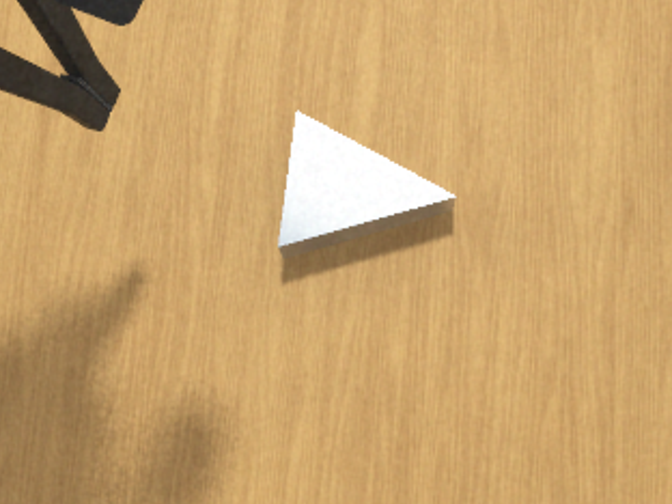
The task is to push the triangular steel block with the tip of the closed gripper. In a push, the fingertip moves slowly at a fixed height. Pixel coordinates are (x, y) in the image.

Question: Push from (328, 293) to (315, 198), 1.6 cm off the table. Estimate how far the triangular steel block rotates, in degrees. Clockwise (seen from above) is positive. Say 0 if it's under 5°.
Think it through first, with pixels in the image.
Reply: In the image, it goes mostly up.
The center of mass is at (344, 191).
The push's line passes left of the center of mass.
Pushing up, left of the center of mass, turns it clockwise.
Answer: 36
